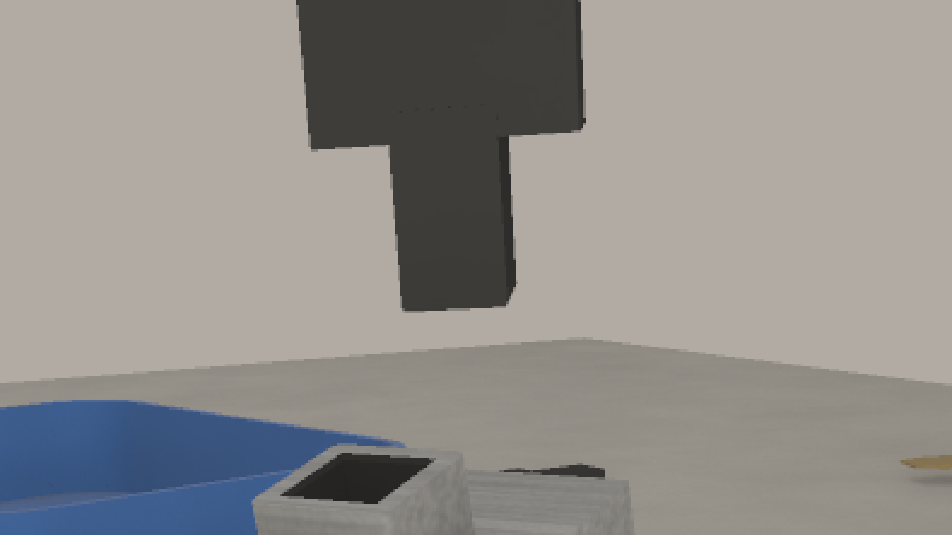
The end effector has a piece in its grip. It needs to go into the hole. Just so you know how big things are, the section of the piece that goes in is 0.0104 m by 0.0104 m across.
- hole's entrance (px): (358, 477)
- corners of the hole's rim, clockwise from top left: (285, 494), (342, 455), (429, 460), (374, 501)
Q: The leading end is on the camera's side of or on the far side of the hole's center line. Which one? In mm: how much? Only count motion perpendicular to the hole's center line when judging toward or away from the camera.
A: far side, 5.3 mm
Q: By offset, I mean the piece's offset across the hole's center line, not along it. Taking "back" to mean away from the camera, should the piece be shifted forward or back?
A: forward
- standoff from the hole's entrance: 14.9 mm
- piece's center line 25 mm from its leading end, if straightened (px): (423, 44)
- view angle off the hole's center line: 69.7 degrees
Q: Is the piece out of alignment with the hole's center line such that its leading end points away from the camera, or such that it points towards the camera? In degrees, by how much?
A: towards, 5.2 degrees
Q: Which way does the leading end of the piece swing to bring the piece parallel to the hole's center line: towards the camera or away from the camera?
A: away
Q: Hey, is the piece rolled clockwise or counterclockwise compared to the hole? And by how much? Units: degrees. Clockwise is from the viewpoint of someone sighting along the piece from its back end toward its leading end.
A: counterclockwise, 23.4 degrees
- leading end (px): (460, 300)
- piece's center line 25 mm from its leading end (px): (443, 40)
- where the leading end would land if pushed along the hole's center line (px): (480, 439)
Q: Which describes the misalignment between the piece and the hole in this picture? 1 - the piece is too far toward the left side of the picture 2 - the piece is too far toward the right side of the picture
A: 2
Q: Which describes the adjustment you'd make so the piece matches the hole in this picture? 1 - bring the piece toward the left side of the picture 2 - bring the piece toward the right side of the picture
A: 1
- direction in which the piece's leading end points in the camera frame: [0.08, 0.94, 0.33]
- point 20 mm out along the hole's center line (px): (323, 286)
